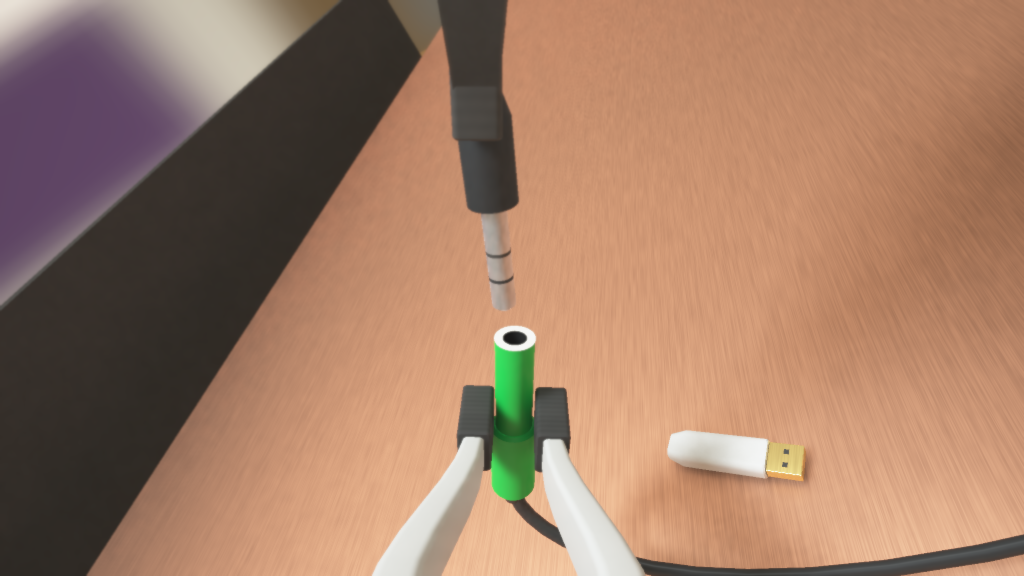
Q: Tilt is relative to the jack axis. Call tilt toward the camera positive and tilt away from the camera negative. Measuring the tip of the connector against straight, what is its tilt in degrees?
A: -2°
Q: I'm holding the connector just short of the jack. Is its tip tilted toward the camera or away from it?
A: Away from the camera.
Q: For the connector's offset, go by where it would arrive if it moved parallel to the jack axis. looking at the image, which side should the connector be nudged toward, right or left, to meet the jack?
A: right
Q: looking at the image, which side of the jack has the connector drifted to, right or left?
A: left
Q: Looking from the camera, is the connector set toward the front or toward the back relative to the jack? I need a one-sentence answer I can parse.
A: It is set toward the back.
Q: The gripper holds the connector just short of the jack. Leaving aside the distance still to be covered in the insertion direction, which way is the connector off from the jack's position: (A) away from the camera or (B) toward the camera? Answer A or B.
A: A
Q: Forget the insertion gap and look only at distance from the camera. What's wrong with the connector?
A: Too far from the camera.
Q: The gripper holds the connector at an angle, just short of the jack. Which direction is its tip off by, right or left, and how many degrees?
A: Right, 5 degrees
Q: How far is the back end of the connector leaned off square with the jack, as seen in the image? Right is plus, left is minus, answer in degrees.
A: -5°
